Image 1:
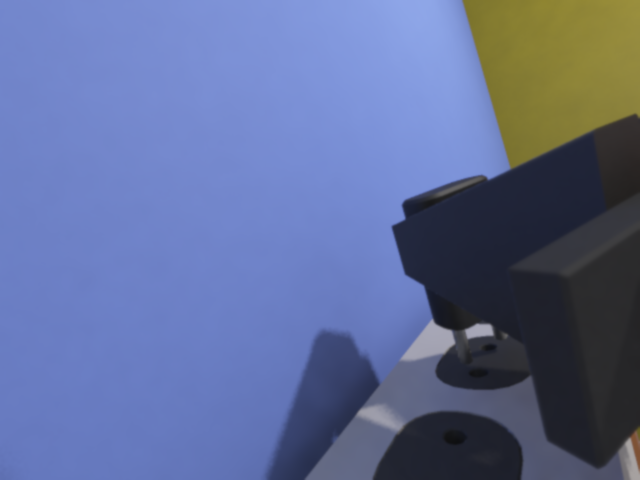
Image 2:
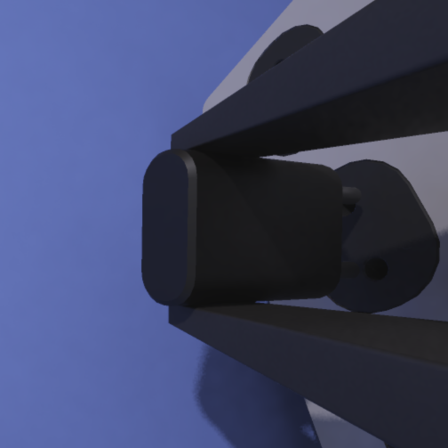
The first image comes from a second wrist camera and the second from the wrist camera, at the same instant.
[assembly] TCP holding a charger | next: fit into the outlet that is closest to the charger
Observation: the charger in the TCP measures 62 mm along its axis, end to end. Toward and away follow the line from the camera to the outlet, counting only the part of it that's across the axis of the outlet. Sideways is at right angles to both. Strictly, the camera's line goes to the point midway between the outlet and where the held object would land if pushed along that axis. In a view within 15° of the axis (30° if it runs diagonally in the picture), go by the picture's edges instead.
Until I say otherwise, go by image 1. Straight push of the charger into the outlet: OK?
No. Tilt the charger's tail end 4° to the left and 7° away from the viewer, pivoting on its leading end. Twist it 28° anticlockwise, as seen from its tail end. Shift the charger 1.2 mm to the left and 0.5 mm away from the viewer. Then guide it straight in.
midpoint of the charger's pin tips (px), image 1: (484, 349)
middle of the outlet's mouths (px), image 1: (483, 358)
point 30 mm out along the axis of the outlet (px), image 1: (458, 282)
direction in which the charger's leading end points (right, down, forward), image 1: [0.31, 0.94, 0.15]
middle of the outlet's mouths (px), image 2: (359, 235)
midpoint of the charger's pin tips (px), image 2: (352, 233)
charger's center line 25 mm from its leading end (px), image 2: (286, 231)
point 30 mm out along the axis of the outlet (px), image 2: (265, 228)
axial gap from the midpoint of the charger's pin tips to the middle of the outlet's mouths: 3.8 mm
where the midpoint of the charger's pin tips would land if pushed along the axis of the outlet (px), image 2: (363, 234)
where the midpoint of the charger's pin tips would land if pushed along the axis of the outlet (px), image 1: (487, 359)
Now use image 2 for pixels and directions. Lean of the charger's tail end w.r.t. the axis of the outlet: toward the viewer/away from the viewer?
toward
